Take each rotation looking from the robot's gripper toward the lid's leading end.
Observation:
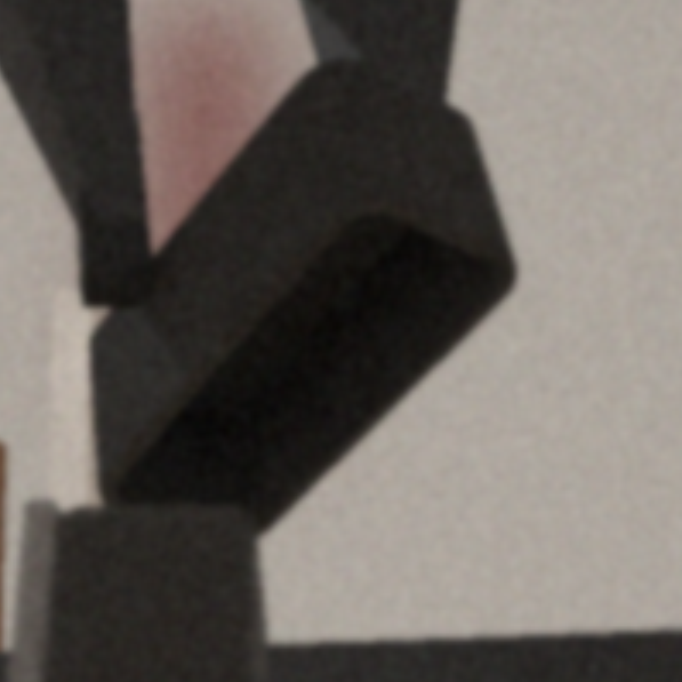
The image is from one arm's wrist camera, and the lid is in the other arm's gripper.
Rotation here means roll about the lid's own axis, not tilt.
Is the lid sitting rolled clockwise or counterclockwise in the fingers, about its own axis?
counterclockwise
